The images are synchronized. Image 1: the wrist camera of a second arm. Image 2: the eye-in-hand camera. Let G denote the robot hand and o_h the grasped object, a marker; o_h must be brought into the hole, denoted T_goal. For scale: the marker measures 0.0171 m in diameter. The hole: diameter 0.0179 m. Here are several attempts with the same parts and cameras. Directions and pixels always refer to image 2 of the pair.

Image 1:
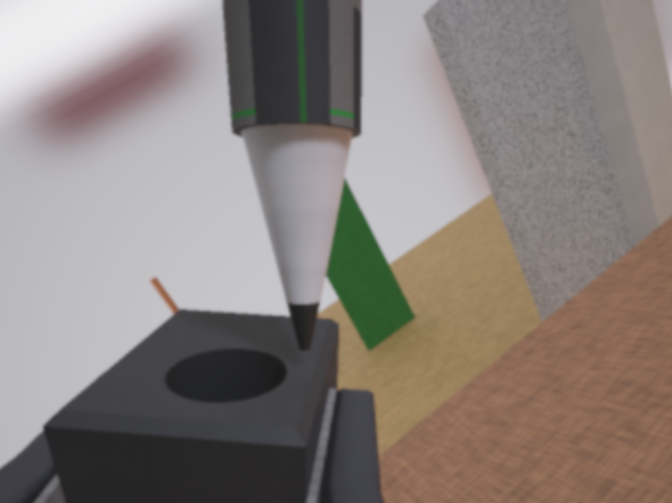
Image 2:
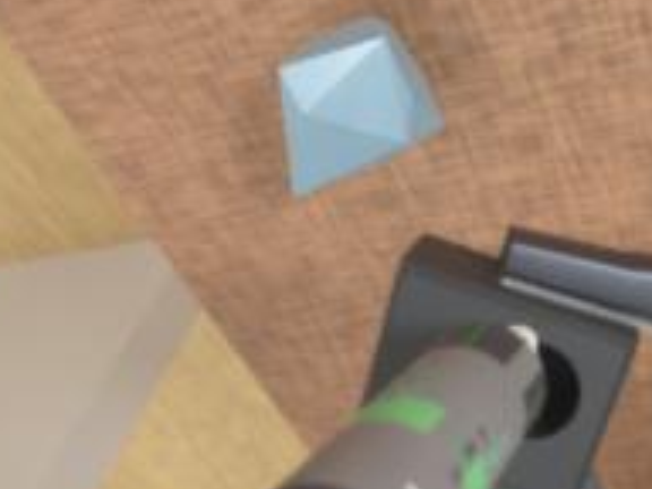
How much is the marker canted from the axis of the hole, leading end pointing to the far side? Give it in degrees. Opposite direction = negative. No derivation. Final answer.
-2.1
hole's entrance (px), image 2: (529, 391)

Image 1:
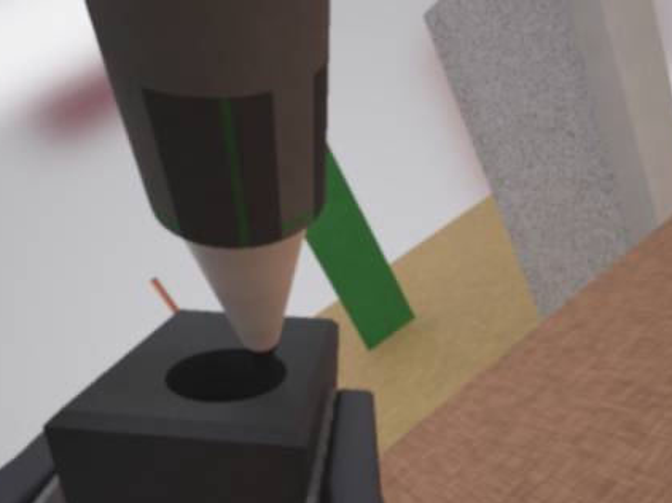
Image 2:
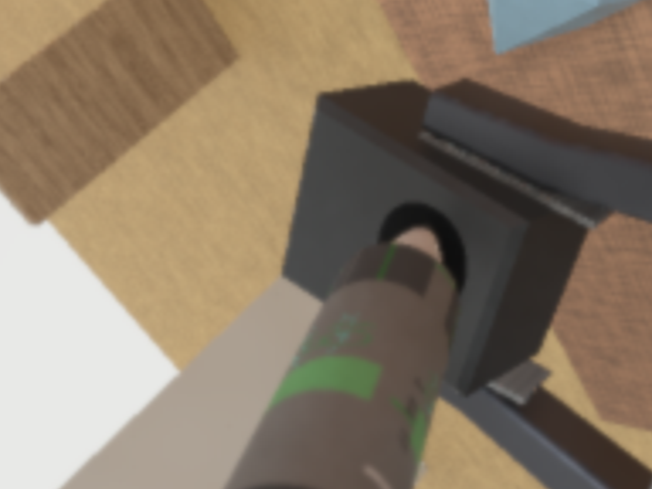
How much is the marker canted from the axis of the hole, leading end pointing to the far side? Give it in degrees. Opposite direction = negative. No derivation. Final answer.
22.6
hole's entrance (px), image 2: (421, 258)
